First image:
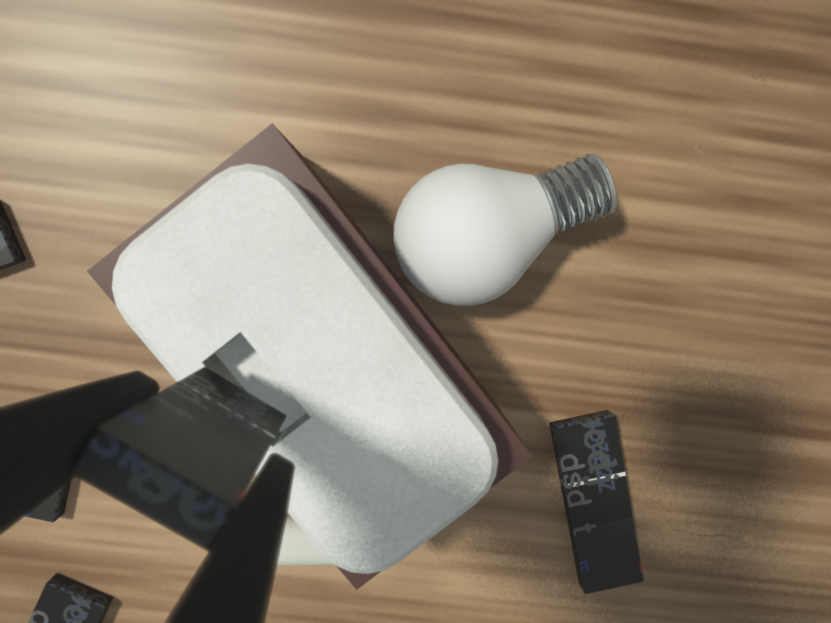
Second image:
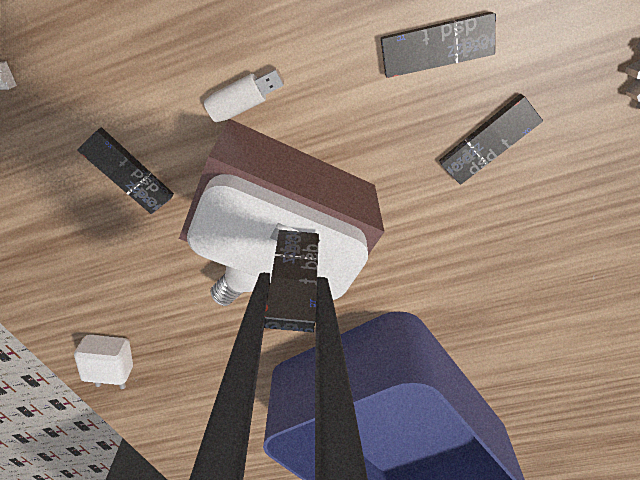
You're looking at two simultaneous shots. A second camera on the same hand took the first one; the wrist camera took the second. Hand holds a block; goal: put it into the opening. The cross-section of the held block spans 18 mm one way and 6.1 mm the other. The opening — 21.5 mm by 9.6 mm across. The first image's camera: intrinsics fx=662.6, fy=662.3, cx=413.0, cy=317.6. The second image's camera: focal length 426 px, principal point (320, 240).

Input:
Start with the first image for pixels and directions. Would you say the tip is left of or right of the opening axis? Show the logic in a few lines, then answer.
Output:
Tip at (238, 404), opening at (256, 390)
Gap along the axis ≈ 2.5 mm
Pushed straight in, it lands at (240, 401)
Its miss has a component of 16.0 px left
Scale that way ≈ 5.2 px/mm
Offset = 16.0 / 5.2 = 3.1 mm
=> Left

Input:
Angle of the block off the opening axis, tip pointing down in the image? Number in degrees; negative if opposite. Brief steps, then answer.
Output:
Tip at (238, 404)
50 mm back along its center line: (157, 486)
If it were straight, that would be at (141, 507)
The difference has a component of 21.0 px up in the image
At about 8.36 px/mm, that's 21.0 / 8.36 = 2.5 mm
Its rear end leans asin(2.5 / 50) = 3° that way, so its tip points down in the image
=> 3

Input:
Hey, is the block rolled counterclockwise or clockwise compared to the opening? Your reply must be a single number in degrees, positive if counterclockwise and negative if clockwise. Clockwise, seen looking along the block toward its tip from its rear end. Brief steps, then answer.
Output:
Across its tip, its midline runs from (198, 380) to (276, 427)
Matched to the opening, that would run from (209, 369) to (266, 438)
So it's rolled about 20° counterclockwise
=> 20

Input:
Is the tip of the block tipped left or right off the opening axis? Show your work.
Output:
Tip at (238, 404)
50 mm back along its center line: (157, 486)
If it were straight, that would be at (141, 507)
The difference has a component of 17.1 px right
At about 8.79 px/mm, that's 17.1 / 8.79 = 1.9 mm
Its rear end leans asin(1.9 / 50) = 2° that way, so its tip points left
=> Left

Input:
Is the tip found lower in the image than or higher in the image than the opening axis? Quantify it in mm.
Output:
Lower, 2.2 mm

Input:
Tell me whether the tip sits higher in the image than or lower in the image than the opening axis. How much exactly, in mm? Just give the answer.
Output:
Lower, 2.2 mm
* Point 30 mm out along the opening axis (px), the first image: (217, 433)
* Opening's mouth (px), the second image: (295, 239)
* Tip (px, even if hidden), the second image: (298, 236)
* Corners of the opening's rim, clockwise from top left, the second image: (277, 222), (320, 239), (311, 254), (269, 238)
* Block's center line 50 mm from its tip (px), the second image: (289, 321)
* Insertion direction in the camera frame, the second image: [0.01, -0.57, 0.82]
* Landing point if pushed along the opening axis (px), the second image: (298, 233)

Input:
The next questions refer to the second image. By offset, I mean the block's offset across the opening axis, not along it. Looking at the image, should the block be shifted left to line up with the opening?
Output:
Yes

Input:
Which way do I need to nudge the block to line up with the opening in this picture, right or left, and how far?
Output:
Left, 1.4 mm
